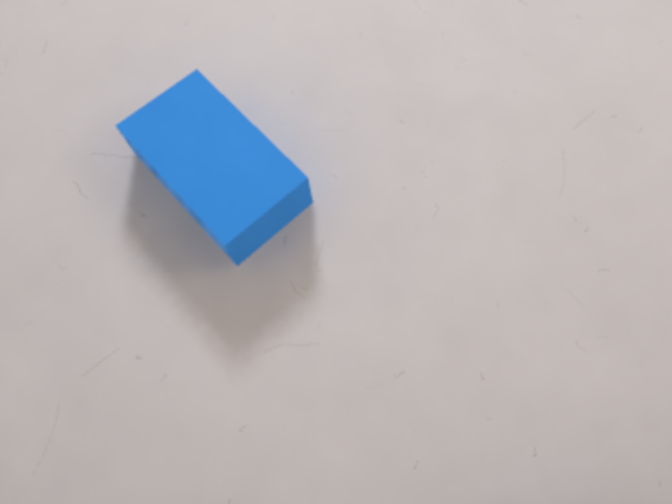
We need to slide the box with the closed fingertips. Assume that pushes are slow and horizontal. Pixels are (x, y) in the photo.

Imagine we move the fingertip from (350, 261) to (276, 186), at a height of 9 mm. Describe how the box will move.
It slides, and turns counterclockwise by about 10° (seen from above).
